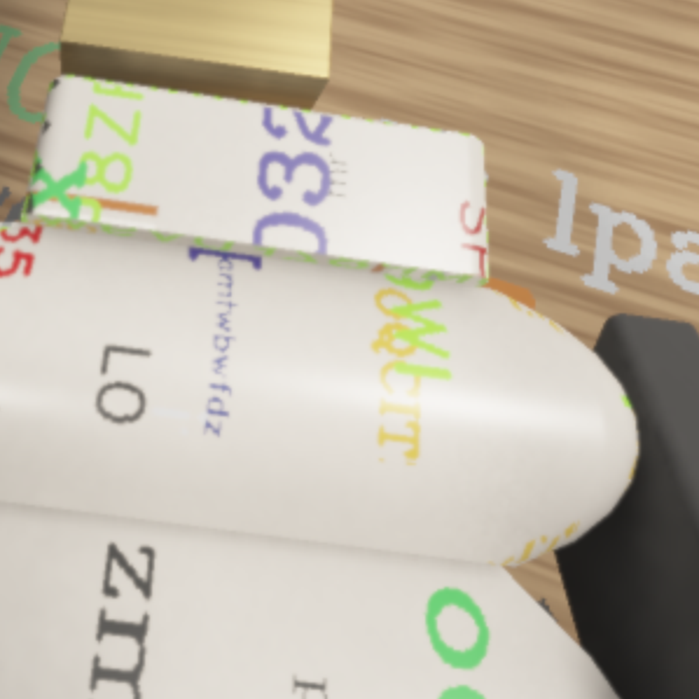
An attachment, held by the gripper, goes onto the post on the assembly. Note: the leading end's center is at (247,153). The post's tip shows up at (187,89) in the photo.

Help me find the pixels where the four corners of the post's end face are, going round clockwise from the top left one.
(59,40), (330,78), (298,131), (62,99)
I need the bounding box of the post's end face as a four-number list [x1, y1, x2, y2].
[59, 40, 330, 131]
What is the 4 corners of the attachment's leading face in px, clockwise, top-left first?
(49,71), (490,135), (399,216), (56,167)
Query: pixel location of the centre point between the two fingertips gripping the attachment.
(227,360)
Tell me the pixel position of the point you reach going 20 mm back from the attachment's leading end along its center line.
(221,441)
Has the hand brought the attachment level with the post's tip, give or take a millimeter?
no
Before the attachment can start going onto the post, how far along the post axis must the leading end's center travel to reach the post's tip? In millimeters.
4.9 mm
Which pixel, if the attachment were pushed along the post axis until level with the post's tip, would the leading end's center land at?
(252,95)
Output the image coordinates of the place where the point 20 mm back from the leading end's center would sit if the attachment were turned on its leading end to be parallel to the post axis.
(223,441)
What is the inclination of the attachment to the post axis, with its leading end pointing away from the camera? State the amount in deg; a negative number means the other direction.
0
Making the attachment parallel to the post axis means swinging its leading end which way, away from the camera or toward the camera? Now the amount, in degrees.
0°
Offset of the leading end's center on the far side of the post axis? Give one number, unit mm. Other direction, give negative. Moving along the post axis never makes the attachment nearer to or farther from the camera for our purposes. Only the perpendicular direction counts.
-0.3
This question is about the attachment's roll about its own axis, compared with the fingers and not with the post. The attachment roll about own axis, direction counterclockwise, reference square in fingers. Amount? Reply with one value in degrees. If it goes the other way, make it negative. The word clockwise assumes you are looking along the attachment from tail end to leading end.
0
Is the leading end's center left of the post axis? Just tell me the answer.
no
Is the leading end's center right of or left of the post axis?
right
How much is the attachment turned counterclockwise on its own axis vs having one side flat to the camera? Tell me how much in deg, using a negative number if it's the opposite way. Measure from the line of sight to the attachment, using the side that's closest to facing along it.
-7
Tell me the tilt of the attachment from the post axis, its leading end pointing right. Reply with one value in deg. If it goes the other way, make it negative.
0
